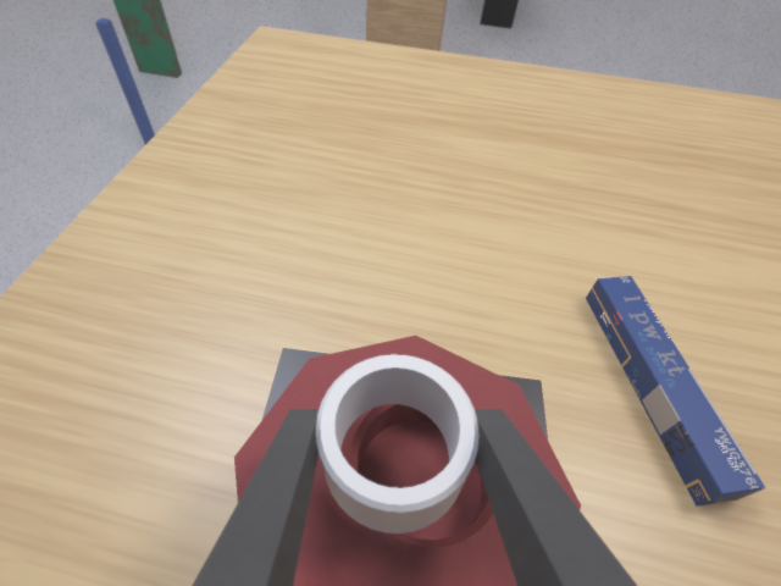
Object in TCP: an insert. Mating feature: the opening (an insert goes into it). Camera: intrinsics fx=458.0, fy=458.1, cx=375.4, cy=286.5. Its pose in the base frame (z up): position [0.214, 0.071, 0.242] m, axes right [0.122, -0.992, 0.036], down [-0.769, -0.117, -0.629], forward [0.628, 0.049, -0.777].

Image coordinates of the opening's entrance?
(426, 460)

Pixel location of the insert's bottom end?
(394, 454)

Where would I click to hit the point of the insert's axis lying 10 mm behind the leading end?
(395, 438)

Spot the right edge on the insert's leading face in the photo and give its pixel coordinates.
(464, 477)

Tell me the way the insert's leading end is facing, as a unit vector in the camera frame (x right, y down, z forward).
[0.00, 0.64, 0.77]

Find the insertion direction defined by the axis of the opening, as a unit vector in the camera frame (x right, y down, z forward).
[-0.04, 0.63, 0.78]

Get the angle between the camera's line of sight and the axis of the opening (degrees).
20

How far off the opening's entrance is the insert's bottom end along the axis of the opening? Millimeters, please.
6.7 mm

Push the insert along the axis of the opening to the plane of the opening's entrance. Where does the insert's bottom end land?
(392, 463)

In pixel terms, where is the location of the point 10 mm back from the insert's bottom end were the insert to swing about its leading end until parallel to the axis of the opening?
(397, 439)

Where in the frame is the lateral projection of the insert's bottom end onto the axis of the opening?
(429, 451)

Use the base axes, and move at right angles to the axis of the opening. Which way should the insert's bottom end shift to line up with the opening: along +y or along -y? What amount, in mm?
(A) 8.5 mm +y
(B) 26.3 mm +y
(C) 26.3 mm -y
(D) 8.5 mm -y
D

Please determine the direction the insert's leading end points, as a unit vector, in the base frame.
[-0.01, -0.04, -1.00]

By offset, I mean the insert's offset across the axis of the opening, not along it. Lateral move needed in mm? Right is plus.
8.0 mm

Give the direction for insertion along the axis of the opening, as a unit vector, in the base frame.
[0.00, 0.00, -1.00]

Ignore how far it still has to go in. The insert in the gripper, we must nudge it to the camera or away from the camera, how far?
Away from the camera, 3.6 mm.

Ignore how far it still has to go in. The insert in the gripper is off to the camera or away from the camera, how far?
To the camera, 3.6 mm.
